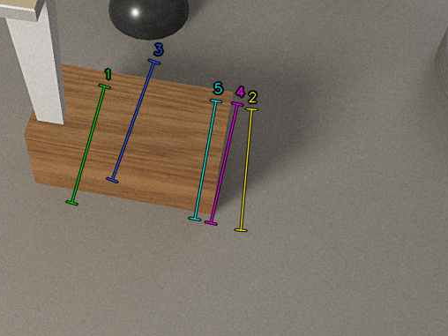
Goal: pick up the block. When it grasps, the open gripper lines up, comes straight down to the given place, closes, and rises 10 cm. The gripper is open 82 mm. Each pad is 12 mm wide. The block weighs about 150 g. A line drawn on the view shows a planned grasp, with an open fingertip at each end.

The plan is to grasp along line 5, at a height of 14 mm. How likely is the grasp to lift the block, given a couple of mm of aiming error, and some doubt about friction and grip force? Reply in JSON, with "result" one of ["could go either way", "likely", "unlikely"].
{"result": "likely"}
